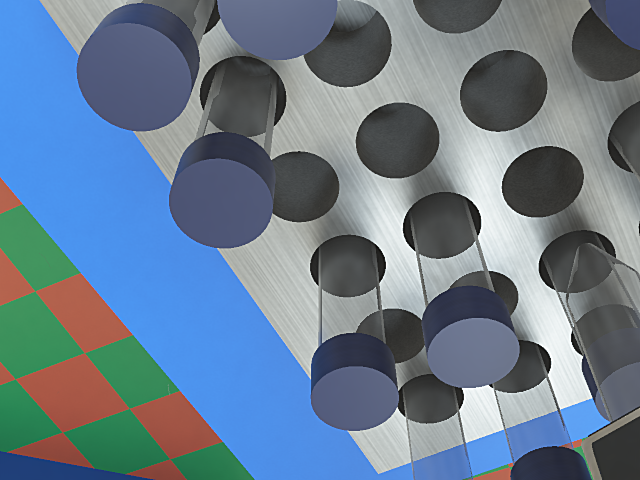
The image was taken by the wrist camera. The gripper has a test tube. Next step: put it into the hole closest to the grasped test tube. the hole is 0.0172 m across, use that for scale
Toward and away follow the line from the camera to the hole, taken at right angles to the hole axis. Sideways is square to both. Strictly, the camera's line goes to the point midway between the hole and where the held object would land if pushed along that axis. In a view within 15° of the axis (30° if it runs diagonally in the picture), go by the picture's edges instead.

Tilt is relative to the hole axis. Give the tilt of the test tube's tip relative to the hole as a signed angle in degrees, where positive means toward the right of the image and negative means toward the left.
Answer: +2°
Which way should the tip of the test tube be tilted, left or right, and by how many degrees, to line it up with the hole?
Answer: Left, 2 degrees
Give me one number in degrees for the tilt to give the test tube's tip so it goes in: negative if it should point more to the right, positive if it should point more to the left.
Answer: +2°
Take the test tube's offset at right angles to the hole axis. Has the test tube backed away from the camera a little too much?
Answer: Yes
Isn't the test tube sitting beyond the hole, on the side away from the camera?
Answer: Yes
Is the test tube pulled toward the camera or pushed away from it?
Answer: pushed
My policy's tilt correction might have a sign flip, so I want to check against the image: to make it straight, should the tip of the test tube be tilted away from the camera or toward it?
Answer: The tip should be tilted away from the camera.
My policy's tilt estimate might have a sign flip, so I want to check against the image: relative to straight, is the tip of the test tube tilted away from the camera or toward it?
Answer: The tip is tilted toward the camera.
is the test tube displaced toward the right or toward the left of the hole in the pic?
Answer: toward the right
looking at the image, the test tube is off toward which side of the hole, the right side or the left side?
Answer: the right side
